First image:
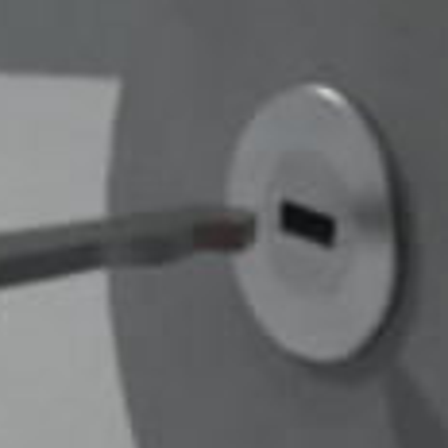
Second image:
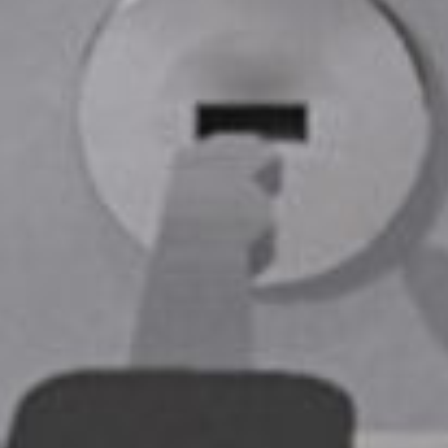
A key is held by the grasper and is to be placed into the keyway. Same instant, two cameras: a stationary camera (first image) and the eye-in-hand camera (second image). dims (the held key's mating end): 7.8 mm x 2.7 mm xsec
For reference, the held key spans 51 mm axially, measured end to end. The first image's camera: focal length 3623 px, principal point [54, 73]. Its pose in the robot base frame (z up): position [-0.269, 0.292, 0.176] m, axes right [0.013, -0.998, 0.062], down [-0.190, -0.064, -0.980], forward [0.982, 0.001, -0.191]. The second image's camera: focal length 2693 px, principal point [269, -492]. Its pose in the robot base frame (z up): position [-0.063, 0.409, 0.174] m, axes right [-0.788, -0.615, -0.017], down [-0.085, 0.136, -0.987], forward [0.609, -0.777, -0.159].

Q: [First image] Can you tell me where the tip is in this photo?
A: [248, 224]

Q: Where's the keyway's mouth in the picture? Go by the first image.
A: [307, 224]

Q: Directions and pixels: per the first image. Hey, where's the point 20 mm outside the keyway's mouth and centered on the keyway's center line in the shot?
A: [126, 242]

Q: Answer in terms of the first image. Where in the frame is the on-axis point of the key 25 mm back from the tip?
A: [14, 259]

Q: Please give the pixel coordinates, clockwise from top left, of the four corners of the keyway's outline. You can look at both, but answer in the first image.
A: [281, 197], [336, 217], [334, 250], [279, 230]

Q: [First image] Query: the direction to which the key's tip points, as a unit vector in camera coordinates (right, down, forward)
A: [0.83, -0.10, 0.54]

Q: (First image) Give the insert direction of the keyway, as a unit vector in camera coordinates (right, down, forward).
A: [0.83, -0.06, 0.56]

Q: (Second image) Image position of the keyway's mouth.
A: [251, 121]

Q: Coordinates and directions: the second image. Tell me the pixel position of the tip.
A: [236, 152]

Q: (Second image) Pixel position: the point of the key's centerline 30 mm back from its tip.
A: [196, 381]

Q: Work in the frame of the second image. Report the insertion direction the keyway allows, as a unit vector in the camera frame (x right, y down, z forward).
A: [0.06, -0.16, 0.99]

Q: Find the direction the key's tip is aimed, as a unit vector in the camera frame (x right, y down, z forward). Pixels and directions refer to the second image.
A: [0.06, -0.20, 0.98]

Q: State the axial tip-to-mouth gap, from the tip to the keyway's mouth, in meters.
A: 0.0062 m

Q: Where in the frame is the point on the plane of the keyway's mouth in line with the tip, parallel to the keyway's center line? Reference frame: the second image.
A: [242, 117]

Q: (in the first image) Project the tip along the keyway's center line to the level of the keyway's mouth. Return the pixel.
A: [304, 219]

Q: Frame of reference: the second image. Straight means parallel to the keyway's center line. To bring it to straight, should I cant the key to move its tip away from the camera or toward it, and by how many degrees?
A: Tip away from the camera, 2.6°

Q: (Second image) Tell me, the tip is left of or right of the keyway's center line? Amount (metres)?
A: Left, 0.0006 m

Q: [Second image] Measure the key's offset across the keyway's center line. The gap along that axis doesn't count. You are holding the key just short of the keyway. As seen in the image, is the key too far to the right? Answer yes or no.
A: No

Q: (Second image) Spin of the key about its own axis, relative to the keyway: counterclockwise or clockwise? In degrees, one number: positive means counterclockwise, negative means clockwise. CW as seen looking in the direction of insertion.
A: -0.3

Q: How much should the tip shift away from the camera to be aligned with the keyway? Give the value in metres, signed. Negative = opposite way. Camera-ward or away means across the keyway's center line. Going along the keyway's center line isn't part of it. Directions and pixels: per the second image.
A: 0.0002

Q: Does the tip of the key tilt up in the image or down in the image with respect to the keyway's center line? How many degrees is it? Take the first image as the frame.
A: Up, 2.3 degrees
